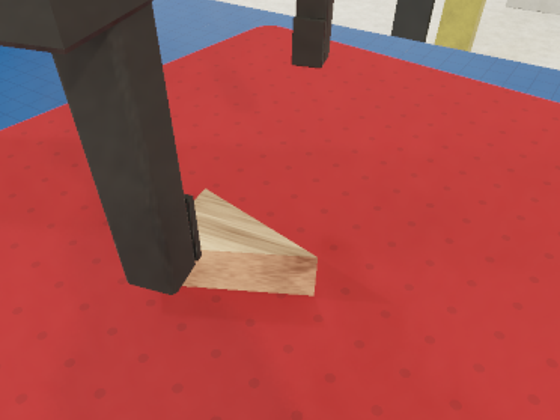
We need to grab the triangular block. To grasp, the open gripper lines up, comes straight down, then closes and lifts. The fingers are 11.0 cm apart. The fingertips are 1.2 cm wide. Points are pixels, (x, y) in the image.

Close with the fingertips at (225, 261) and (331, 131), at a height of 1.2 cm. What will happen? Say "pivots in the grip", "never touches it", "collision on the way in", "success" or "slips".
collision on the way in
